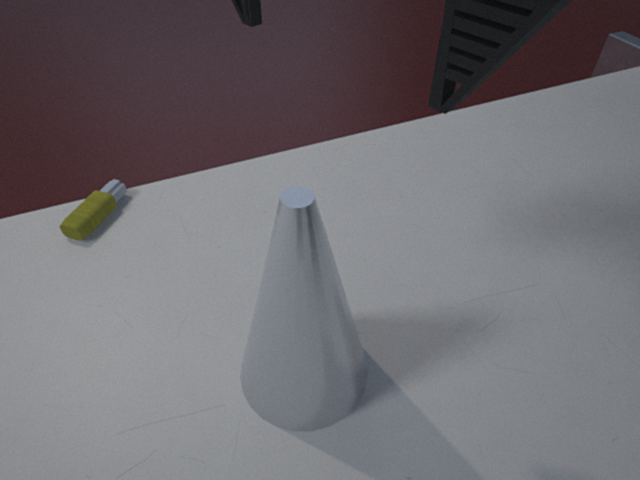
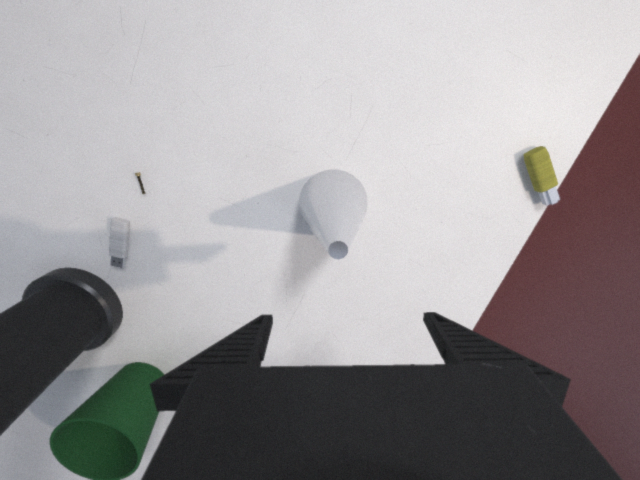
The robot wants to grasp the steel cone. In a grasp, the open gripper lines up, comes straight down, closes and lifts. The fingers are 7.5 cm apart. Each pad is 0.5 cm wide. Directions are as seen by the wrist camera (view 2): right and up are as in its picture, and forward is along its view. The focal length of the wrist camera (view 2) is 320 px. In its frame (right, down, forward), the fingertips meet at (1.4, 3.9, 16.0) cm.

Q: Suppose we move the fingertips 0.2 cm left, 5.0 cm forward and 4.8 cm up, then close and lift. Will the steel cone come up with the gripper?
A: No

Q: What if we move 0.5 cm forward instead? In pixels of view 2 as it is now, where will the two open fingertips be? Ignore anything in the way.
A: (274, 315) and (420, 313)

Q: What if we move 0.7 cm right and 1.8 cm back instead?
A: (283, 328) and (452, 325)

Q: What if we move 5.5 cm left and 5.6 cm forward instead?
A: (203, 298) and (314, 296)

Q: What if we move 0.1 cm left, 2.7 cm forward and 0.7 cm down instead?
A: (278, 319) and (407, 317)

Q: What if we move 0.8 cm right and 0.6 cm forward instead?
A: (289, 315) and (433, 313)

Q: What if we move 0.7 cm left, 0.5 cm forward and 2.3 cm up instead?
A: (261, 272) and (406, 269)

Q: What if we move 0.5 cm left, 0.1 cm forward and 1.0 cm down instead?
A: (264, 337) and (412, 335)

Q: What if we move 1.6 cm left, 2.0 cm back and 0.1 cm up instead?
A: (230, 326) and (401, 323)
